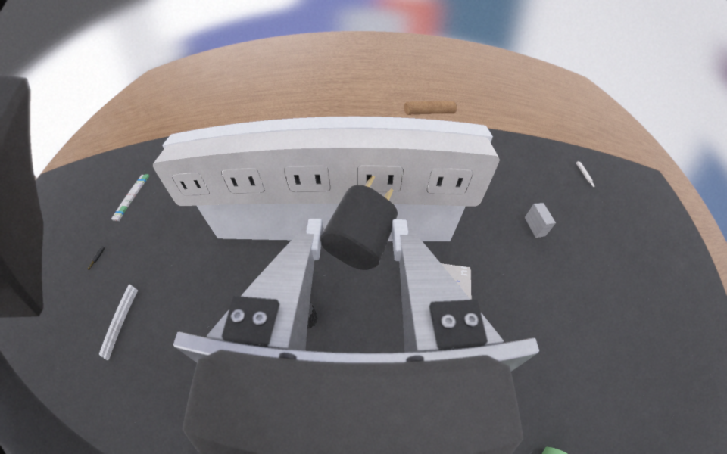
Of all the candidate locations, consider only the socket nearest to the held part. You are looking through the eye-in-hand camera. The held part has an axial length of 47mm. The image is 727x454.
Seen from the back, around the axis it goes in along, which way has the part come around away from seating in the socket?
Clockwise
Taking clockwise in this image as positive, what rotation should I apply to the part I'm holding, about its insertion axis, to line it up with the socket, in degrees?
-30°
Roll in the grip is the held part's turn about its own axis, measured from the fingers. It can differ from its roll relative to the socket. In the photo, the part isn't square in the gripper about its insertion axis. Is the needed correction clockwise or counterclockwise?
Counterclockwise
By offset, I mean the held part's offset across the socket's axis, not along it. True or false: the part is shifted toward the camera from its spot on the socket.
True
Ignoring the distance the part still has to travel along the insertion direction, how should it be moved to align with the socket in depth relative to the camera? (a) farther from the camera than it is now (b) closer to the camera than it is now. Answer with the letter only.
a
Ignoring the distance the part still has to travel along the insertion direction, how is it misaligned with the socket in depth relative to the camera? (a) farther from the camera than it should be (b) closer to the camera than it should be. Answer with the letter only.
b
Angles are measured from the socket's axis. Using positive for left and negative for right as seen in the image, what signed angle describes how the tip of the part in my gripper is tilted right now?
-20°
